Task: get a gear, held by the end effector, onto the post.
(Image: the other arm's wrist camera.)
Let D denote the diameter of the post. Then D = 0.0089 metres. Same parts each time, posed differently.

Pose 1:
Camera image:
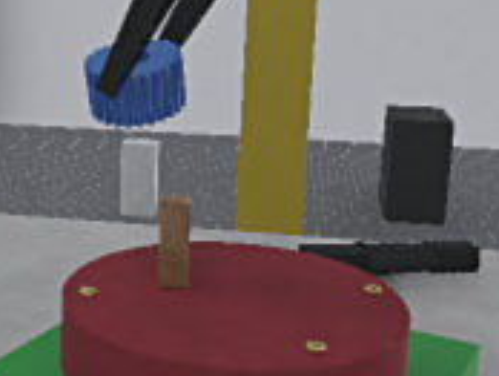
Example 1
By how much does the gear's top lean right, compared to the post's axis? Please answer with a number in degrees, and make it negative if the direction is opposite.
-7
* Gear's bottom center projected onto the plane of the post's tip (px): (136, 172)
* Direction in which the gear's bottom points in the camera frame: [0.16, 0.86, 0.49]
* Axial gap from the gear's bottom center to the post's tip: 21 mm

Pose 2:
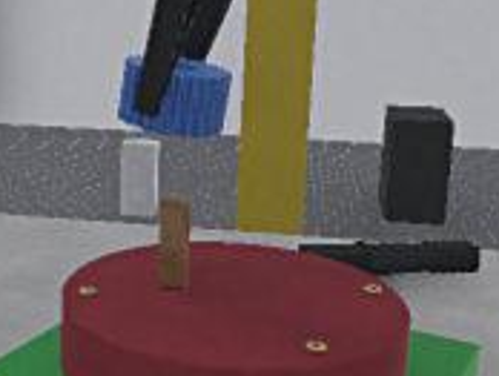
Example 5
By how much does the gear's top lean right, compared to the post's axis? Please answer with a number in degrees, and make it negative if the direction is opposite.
7
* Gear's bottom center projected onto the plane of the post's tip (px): (167, 195)
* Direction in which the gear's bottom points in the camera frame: [-0.12, 0.95, 0.29]
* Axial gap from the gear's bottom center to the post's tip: 21 mm

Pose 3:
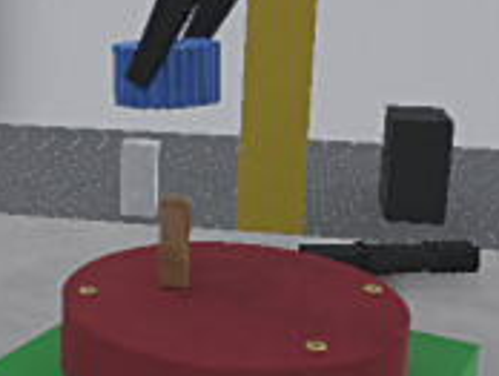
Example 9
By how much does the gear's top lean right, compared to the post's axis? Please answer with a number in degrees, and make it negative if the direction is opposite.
-3
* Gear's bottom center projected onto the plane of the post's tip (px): (164, 194)
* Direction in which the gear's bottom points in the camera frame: [0.05, 0.97, 0.22]
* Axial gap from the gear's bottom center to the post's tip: 27 mm

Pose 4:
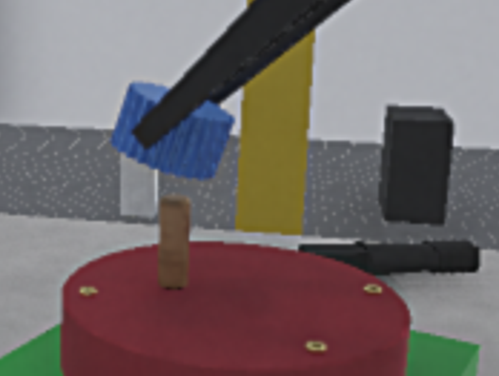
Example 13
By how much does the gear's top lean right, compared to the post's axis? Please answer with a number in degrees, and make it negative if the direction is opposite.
17
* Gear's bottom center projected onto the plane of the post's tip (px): (160, 208)
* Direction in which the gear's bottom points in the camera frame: [-0.29, 0.91, 0.29]
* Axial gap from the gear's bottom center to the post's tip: 14 mm

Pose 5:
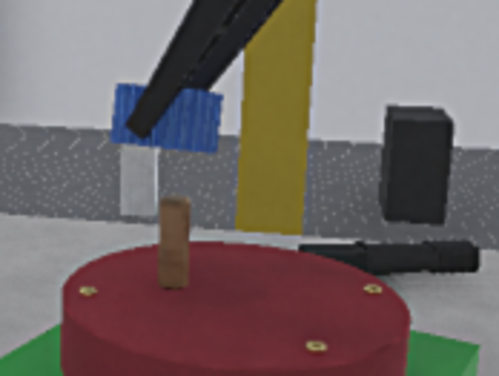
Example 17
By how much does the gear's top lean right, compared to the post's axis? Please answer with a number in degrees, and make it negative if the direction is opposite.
4
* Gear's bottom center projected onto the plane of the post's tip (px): (161, 200)
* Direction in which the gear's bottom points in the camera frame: [-0.11, 0.99, 0.05]
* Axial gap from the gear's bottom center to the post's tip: 15 mm

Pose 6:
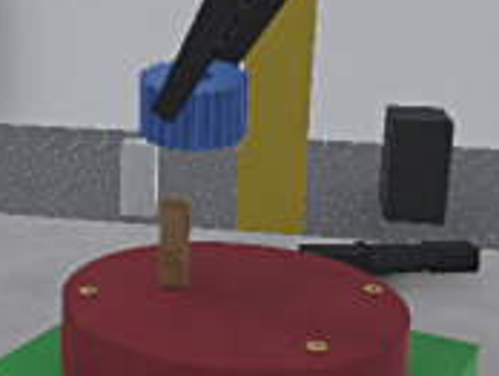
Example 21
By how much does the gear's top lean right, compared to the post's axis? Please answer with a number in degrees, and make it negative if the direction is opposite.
-1
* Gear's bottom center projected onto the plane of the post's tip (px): (189, 198)
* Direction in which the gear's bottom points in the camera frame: [0.04, 0.91, 0.42]
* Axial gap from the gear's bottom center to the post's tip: 19 mm
